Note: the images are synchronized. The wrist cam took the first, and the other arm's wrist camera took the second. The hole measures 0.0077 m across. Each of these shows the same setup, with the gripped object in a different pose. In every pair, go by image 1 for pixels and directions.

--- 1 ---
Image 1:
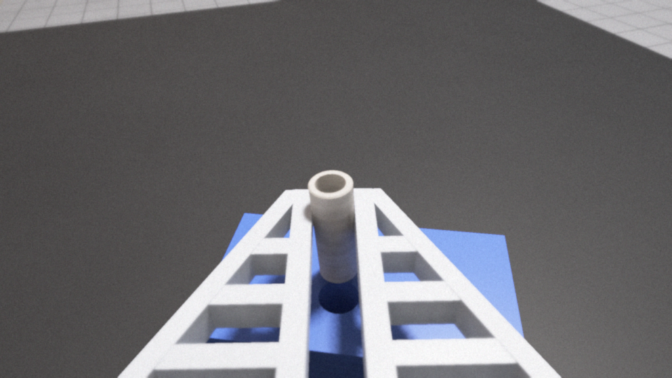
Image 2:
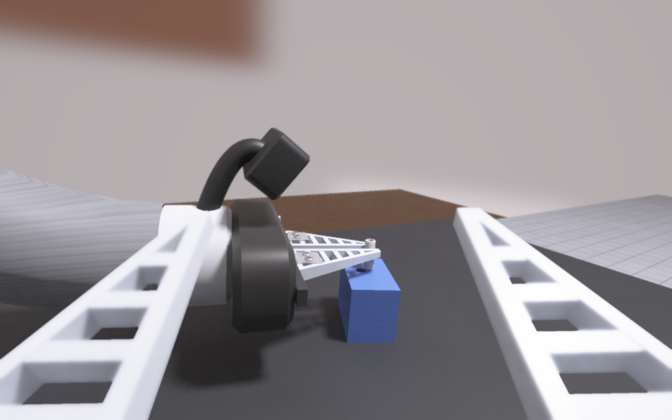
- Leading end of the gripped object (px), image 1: (338, 268)
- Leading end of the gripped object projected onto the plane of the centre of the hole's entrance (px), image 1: (339, 274)
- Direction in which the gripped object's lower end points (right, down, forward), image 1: [0.07, 0.78, 0.62]

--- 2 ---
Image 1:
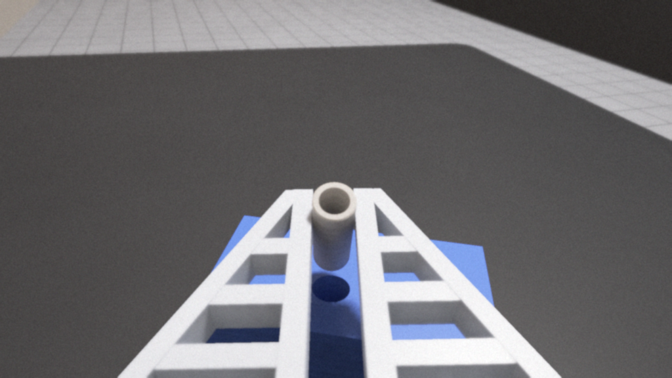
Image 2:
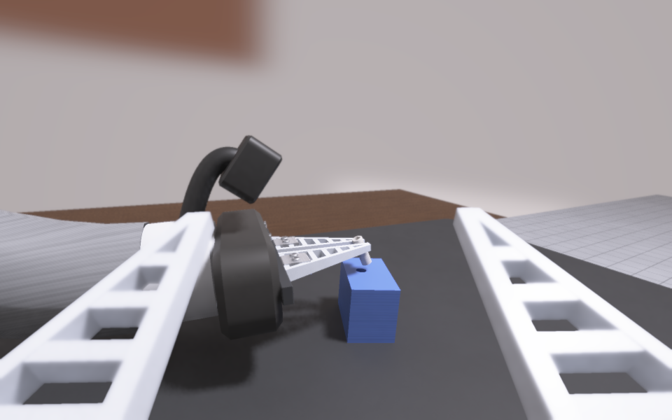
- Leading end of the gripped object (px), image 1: (331, 254)
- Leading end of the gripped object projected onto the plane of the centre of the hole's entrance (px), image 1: (330, 275)
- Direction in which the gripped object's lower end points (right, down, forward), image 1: [-0.03, 0.54, 0.84]

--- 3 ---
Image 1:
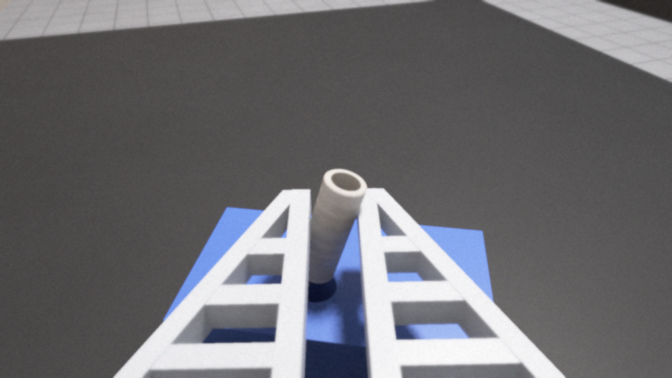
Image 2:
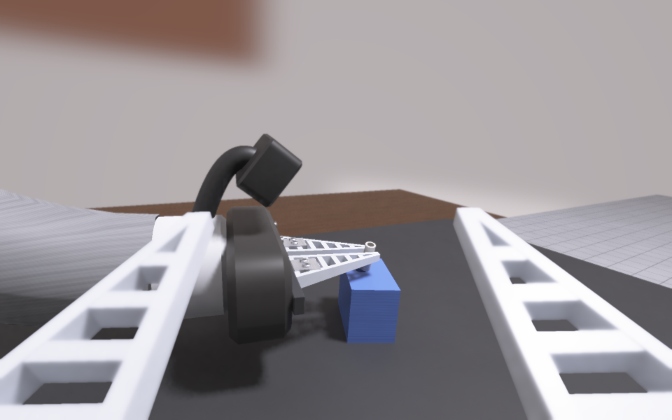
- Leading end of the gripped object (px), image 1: (315, 268)
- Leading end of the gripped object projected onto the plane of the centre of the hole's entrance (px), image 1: (315, 274)
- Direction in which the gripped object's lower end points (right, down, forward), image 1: [-0.27, 0.79, 0.55]
